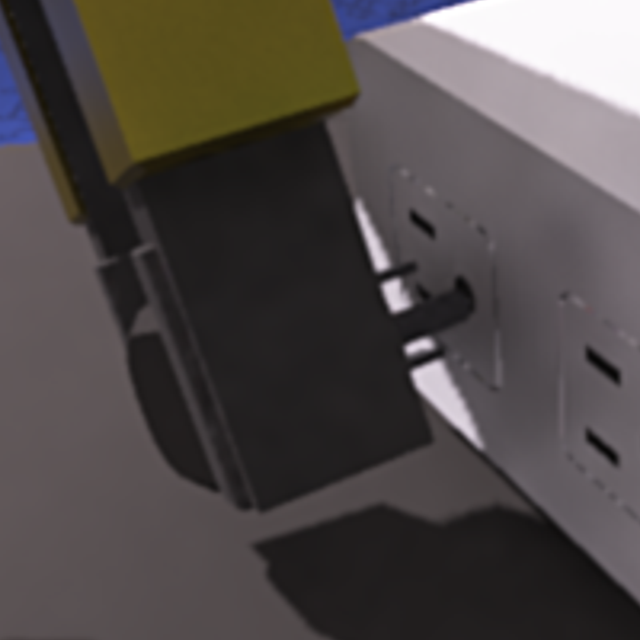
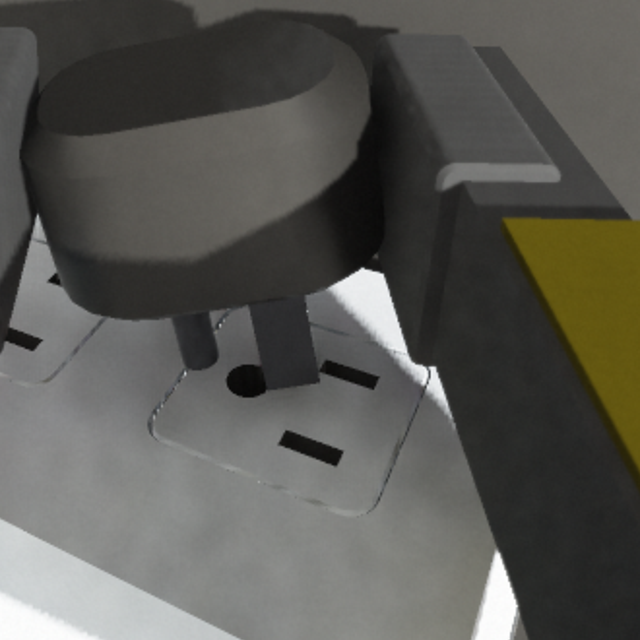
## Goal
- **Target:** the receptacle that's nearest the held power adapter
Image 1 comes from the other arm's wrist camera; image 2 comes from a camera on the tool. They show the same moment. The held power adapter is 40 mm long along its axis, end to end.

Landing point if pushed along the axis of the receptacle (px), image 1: [465, 297]
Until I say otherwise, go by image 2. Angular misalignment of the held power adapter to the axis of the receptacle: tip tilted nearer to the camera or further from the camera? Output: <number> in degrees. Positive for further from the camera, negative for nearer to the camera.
1
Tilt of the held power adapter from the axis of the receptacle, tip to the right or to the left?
Right
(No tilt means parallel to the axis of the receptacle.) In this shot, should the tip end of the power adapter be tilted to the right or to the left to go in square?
It should be tilted to the left.
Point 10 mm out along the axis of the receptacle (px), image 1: [382, 299]
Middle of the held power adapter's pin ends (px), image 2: [247, 352]
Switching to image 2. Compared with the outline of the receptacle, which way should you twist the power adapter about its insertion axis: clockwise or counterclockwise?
Twist it clockwise.
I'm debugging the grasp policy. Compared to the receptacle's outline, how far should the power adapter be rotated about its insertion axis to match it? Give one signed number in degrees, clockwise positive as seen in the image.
29°
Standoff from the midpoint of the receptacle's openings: 4.3 mm
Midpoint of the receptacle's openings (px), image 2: [291, 395]
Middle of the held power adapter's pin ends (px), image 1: [439, 307]
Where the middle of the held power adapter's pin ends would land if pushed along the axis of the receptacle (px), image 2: [249, 377]
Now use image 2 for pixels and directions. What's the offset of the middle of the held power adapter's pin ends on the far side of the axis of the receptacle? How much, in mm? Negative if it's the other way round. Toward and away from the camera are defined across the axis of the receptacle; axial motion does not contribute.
3.1
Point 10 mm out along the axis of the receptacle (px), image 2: [289, 333]
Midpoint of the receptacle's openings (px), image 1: [443, 277]
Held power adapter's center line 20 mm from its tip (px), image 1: [317, 355]
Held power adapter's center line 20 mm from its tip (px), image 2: [217, 223]
